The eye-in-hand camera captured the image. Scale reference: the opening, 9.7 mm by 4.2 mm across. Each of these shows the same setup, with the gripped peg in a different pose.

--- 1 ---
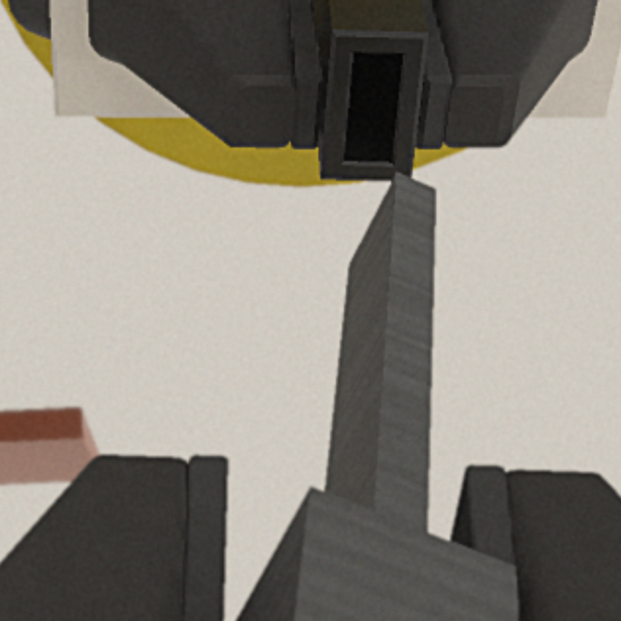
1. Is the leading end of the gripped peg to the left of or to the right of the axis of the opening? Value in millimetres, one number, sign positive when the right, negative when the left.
0.3
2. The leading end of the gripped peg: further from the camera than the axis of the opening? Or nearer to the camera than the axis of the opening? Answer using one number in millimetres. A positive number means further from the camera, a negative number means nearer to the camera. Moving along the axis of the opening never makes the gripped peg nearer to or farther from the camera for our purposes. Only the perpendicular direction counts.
4.5
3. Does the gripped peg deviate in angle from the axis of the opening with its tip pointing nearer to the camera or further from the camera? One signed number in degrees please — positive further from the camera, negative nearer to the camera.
1.5
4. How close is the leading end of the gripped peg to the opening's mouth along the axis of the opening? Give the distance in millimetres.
12.0 mm

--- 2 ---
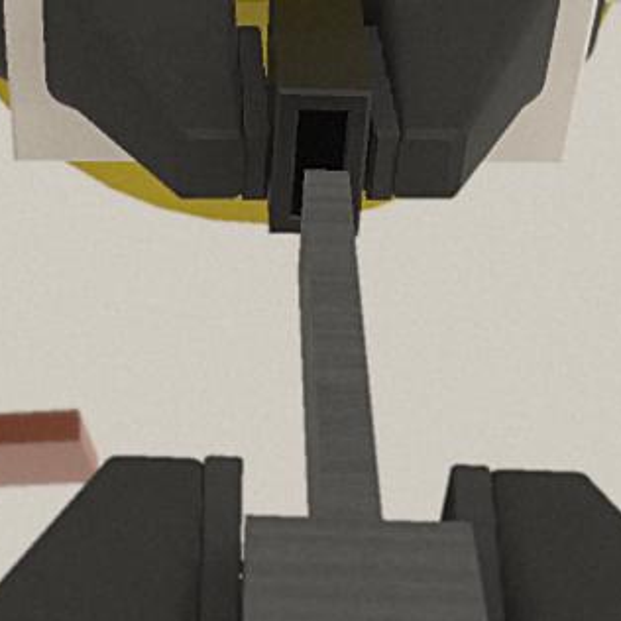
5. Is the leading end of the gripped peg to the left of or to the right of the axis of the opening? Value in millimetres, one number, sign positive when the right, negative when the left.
0.0
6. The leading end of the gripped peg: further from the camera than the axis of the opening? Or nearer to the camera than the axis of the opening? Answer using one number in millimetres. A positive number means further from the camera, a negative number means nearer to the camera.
0.0
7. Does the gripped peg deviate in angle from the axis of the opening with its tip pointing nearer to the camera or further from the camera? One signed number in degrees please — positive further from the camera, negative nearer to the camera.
0.0
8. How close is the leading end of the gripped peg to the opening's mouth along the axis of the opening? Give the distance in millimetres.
9.6 mm

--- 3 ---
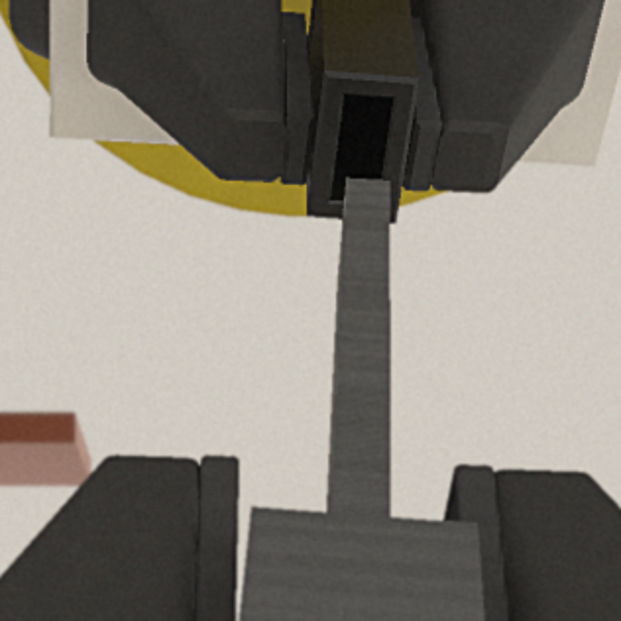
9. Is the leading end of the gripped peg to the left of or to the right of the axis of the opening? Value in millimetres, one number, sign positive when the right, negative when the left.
-0.2
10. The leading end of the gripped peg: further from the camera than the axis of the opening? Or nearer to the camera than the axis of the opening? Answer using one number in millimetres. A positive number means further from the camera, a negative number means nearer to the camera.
1.6
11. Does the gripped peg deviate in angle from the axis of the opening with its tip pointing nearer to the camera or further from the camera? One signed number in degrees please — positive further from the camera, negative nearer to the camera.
0.9
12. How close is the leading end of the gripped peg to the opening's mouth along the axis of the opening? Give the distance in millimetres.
10.9 mm

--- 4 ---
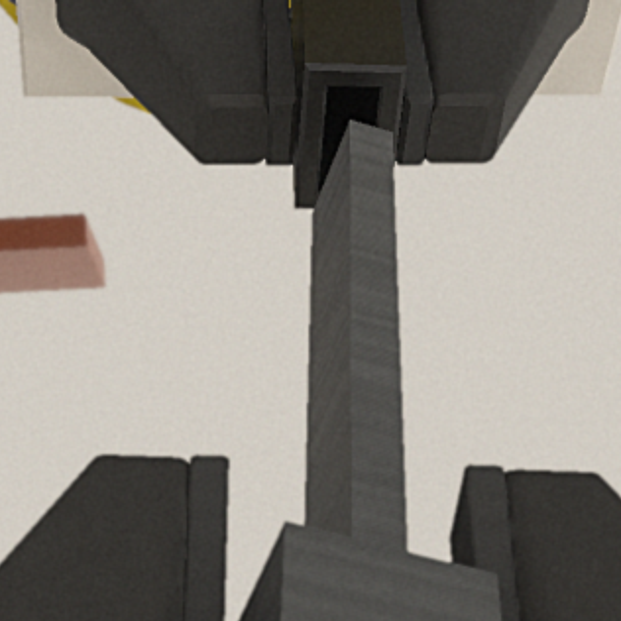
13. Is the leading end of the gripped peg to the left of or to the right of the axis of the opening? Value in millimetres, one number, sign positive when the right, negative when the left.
0.1
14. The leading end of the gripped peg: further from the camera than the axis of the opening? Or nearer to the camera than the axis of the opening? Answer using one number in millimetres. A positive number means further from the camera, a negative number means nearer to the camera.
0.0
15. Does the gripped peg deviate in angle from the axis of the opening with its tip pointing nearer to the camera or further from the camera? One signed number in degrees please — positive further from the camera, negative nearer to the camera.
0.3
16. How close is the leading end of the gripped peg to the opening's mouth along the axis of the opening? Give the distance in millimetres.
4.1 mm

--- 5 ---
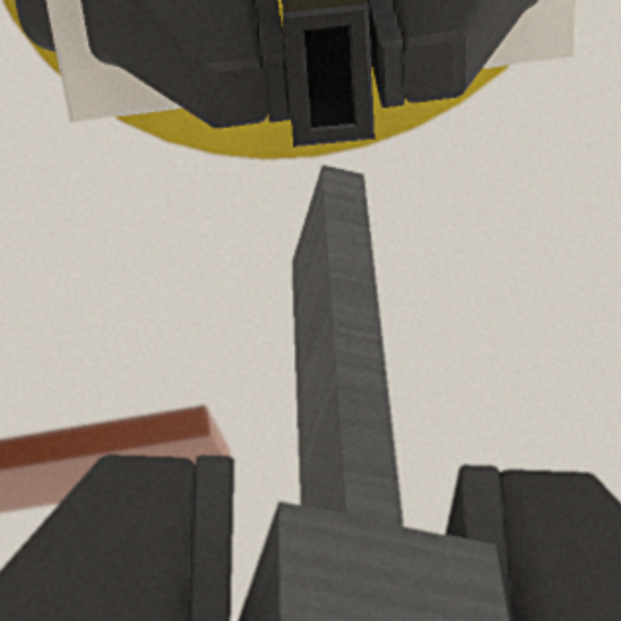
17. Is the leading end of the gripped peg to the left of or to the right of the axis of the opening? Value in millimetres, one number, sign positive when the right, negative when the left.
-1.2
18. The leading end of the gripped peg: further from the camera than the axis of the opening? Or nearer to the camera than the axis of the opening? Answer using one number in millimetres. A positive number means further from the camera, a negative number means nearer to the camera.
-1.2
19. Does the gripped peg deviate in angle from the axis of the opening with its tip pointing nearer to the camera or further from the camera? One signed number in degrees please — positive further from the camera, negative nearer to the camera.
0.0
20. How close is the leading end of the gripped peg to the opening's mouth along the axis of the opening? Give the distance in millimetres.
29.2 mm

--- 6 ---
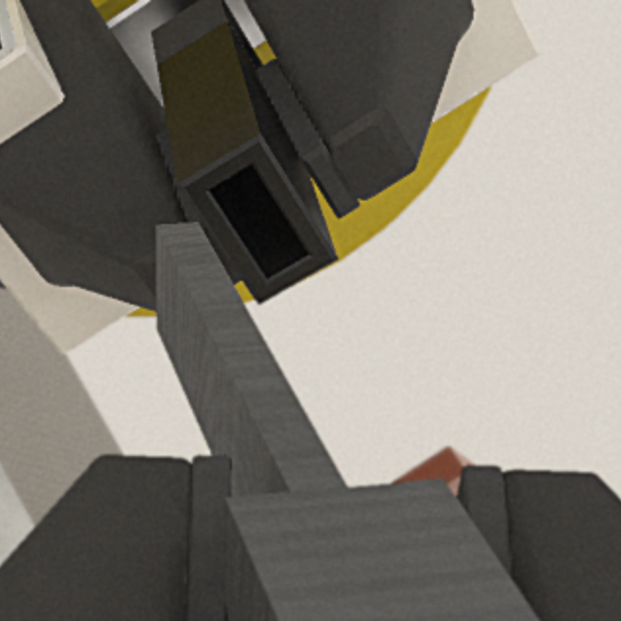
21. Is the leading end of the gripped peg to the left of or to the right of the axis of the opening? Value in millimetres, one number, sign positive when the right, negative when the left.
-7.7
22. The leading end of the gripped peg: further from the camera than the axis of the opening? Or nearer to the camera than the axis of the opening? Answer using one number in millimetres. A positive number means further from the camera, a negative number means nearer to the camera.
0.4
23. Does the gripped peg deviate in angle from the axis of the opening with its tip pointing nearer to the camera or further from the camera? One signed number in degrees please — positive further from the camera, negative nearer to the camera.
2.3
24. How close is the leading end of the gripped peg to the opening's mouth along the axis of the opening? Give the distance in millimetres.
4.8 mm

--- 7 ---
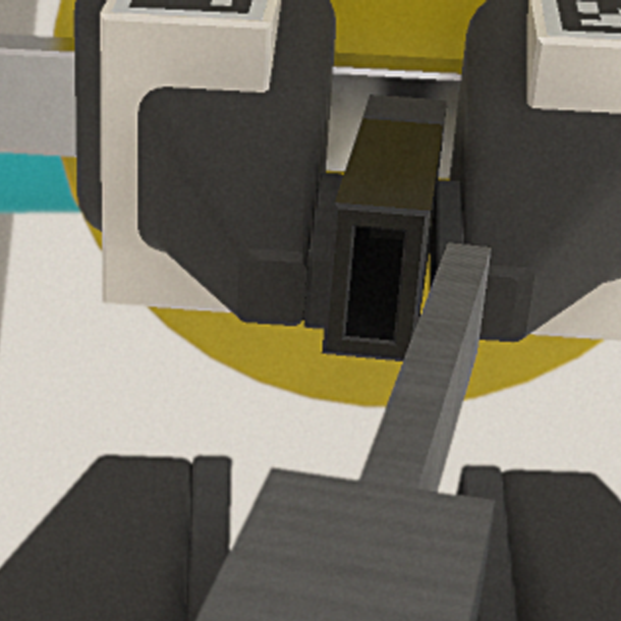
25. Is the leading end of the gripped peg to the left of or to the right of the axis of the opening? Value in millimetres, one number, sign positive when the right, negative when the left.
7.4
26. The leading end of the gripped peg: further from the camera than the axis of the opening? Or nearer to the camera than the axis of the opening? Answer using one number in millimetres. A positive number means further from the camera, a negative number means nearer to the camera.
-1.3
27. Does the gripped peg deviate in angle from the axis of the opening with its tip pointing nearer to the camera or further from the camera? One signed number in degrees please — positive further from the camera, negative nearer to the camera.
-1.3
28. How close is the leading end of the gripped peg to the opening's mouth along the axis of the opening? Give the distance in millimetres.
3.2 mm

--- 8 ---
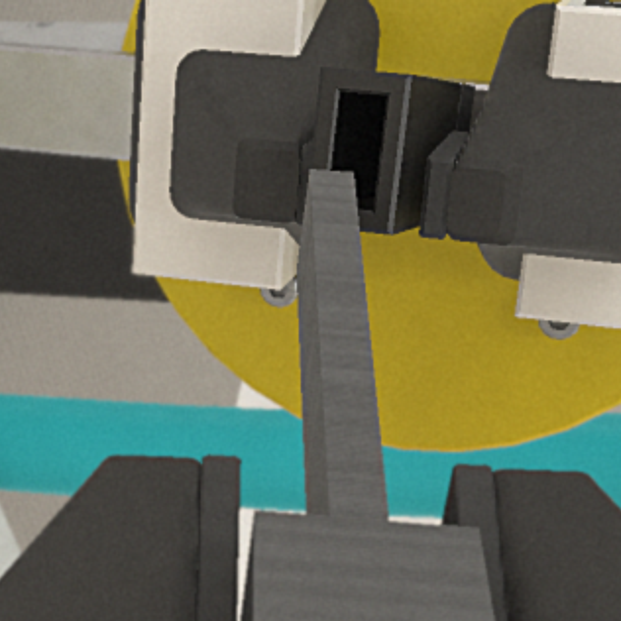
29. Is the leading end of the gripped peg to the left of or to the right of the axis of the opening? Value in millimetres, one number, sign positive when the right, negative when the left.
-0.1
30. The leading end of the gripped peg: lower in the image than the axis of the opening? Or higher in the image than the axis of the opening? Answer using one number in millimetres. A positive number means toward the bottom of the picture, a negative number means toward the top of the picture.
5.2
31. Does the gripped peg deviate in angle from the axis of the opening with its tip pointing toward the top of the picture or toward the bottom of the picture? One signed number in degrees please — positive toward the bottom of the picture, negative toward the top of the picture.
-24.7
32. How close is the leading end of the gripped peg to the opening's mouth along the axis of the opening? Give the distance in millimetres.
Hard to tell from nearly end-on: probably 2 to 17 mm. A look from the side would settle it.
